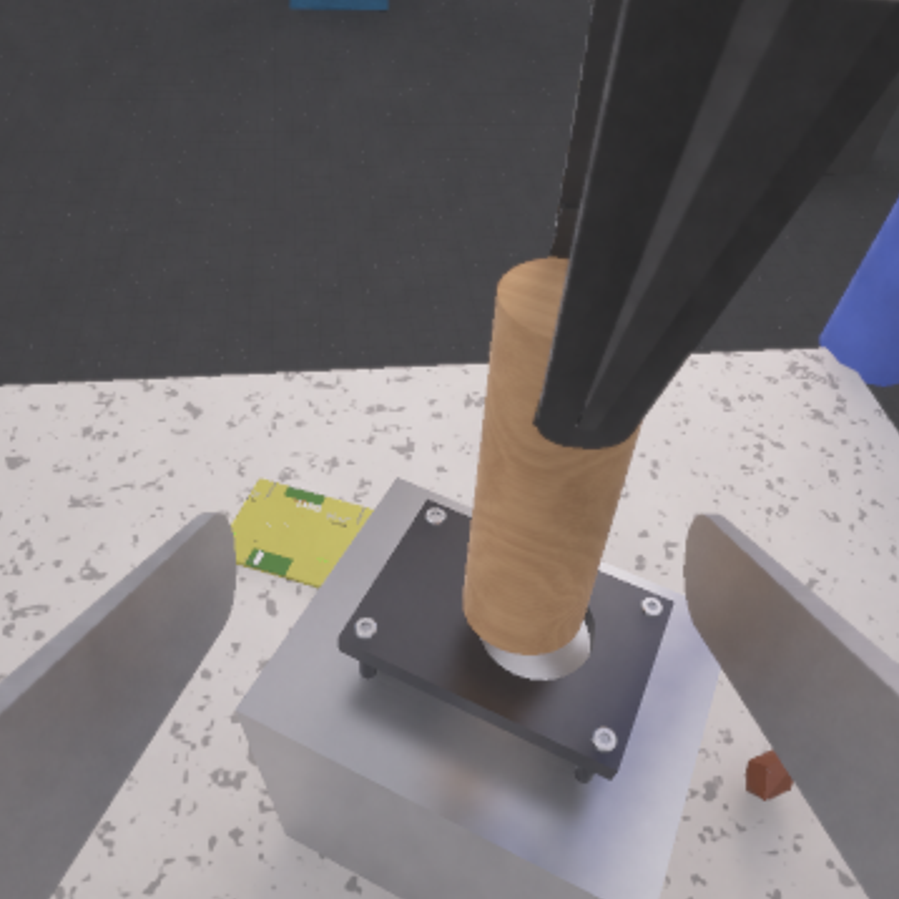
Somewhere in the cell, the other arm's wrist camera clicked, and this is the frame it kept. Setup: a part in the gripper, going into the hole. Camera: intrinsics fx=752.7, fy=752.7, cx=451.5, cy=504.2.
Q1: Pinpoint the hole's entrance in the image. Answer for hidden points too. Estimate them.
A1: (536, 624)
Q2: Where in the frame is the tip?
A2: (523, 604)
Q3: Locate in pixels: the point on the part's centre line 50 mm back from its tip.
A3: (553, 455)
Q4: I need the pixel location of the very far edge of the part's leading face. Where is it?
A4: (536, 561)
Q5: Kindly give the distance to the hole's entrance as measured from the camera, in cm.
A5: 20.7 cm
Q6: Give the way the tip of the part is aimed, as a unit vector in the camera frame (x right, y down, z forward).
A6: [-0.06, 0.71, 0.70]
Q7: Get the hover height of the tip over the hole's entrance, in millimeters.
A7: 12 mm
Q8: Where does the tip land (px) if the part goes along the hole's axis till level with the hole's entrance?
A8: (516, 627)
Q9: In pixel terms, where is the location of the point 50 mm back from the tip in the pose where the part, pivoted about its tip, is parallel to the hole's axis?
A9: (557, 478)
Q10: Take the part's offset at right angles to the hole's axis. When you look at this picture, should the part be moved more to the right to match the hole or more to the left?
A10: right
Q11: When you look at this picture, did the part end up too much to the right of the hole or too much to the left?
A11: left
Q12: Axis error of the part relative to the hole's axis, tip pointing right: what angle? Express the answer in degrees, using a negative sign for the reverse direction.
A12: 3
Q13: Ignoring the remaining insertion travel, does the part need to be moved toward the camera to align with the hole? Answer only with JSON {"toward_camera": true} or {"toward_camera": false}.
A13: {"toward_camera": false}
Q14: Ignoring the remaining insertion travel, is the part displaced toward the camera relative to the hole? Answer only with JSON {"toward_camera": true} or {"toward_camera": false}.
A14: {"toward_camera": true}
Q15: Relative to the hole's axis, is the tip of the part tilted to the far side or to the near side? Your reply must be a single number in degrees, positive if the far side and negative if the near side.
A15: -7
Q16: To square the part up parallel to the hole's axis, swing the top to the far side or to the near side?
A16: Near side
